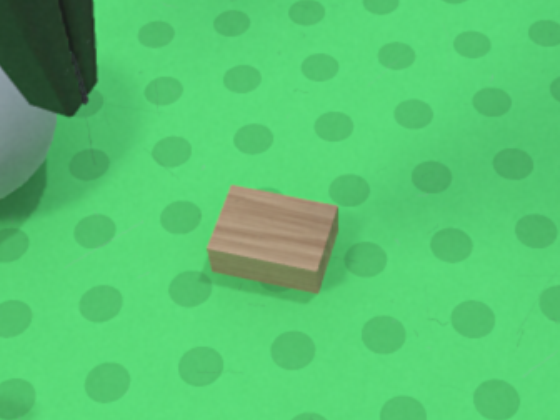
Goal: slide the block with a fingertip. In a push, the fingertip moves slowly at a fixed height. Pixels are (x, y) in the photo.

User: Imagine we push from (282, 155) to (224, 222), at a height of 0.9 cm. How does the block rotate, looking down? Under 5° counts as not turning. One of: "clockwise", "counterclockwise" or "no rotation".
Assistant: counterclockwise
